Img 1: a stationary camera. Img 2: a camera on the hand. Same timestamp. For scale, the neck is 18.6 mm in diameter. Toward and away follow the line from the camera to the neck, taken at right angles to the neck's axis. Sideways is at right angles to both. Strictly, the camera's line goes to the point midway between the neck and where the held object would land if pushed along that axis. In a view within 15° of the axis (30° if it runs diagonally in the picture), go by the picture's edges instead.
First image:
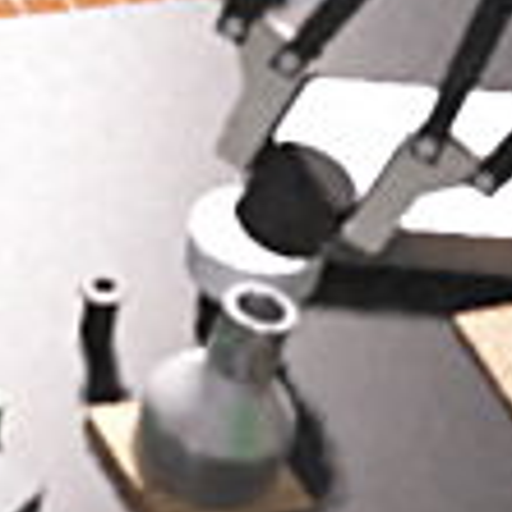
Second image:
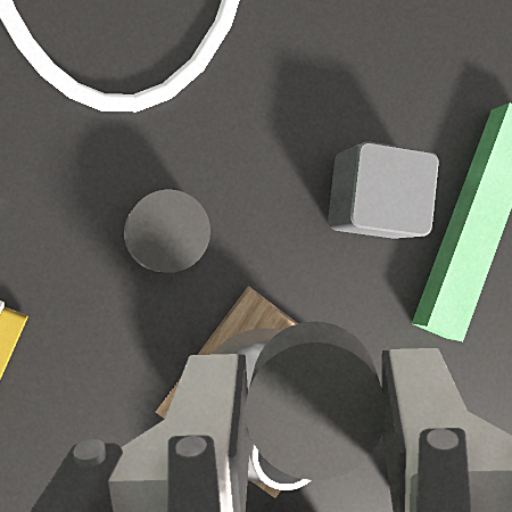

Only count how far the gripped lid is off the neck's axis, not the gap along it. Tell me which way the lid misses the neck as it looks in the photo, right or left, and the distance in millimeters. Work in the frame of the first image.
Left, 3.8 millimeters

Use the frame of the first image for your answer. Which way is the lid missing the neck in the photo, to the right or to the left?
It's missing it to the left.
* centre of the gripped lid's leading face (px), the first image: (276, 227)
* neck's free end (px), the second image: (288, 454)
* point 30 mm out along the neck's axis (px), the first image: (296, 219)

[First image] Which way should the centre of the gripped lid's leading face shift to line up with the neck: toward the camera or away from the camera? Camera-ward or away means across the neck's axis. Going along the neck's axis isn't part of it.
away

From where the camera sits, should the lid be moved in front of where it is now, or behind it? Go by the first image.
behind
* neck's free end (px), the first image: (261, 307)

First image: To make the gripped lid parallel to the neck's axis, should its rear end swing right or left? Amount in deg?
left, 10 deg

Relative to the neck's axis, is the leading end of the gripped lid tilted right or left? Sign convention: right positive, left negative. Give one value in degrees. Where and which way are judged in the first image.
-10
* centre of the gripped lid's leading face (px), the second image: (314, 382)
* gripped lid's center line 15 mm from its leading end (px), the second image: (315, 405)
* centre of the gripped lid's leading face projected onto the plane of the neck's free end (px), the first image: (222, 366)
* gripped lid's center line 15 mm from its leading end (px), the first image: (305, 183)
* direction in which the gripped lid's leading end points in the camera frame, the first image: [-0.32, 0.68, 0.66]
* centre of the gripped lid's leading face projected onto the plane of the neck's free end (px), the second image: (282, 336)

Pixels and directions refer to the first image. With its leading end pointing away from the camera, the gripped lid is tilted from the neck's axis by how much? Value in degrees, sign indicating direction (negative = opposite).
1
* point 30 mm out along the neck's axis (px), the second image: (308, 501)

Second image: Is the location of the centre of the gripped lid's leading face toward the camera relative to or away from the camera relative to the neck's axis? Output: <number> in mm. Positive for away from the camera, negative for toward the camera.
-27.4

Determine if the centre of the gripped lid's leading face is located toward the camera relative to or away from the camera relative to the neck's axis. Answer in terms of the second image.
toward
